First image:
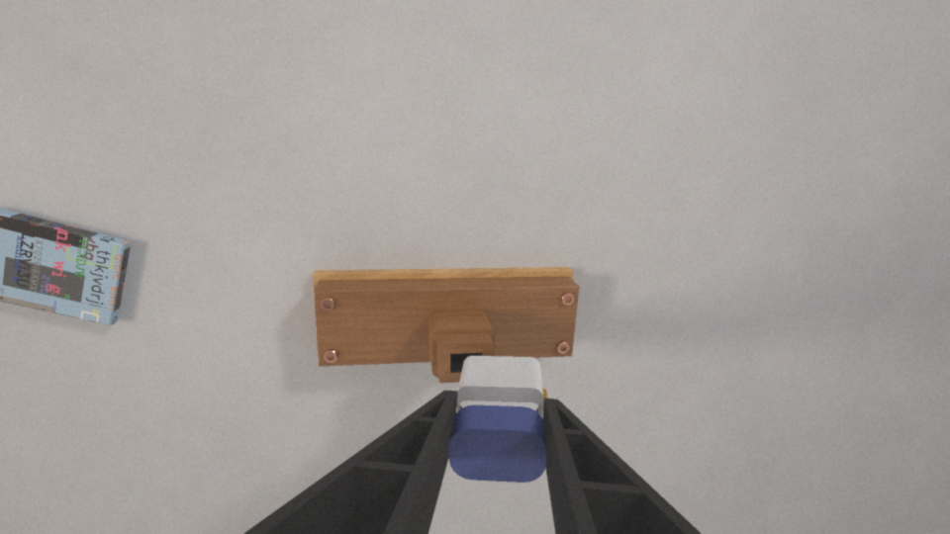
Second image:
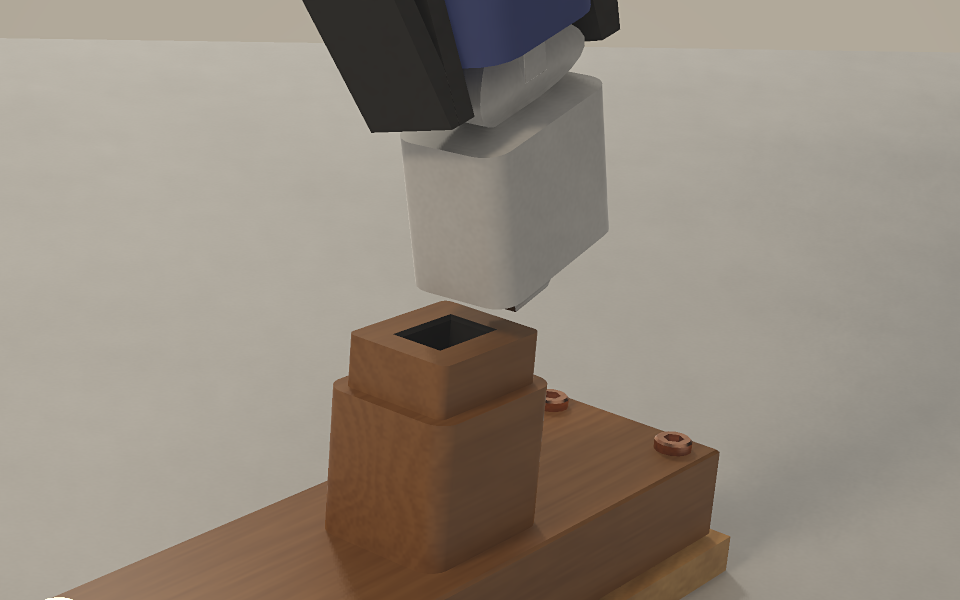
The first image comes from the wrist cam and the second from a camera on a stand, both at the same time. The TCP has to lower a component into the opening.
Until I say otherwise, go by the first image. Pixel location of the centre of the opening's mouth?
(466, 362)
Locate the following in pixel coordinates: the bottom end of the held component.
(502, 368)
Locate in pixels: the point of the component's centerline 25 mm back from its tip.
(500, 403)
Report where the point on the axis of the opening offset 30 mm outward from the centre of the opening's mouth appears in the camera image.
(479, 405)
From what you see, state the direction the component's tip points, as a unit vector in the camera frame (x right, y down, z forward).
[0.10, -0.28, 0.95]
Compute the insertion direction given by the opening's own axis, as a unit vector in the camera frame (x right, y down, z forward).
[-0.14, -0.29, 0.95]
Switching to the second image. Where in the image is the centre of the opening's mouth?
(445, 331)
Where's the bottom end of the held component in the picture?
(517, 295)
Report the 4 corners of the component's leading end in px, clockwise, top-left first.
(486, 304), (518, 278), (547, 286), (515, 312)
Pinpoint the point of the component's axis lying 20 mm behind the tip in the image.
(507, 166)
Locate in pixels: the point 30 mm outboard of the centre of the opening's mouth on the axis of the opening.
(462, 116)
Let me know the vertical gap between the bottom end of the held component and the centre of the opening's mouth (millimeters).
2.7
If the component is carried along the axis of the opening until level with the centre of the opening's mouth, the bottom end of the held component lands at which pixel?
(515, 313)
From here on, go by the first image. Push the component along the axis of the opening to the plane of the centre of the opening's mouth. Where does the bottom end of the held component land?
(500, 365)
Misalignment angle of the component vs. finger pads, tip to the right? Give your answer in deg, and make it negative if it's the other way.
0.0
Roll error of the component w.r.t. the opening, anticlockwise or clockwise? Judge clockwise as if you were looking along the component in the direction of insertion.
Anticlockwise
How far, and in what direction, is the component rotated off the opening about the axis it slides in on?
3.2 degrees counterclockwise
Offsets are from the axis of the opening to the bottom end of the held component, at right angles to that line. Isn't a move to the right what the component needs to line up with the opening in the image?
No
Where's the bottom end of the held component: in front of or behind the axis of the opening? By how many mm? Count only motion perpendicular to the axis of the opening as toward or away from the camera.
6.4 mm behind
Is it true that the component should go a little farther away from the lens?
No
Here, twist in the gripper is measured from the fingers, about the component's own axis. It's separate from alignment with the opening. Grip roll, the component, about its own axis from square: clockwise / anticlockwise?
Anticlockwise
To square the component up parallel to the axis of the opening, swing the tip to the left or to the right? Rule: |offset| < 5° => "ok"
Left
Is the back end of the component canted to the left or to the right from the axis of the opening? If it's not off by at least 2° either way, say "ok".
Left
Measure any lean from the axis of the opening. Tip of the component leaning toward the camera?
No
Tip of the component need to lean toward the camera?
Yes
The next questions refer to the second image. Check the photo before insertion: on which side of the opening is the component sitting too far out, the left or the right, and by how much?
The right, 9.4 mm
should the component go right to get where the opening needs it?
no
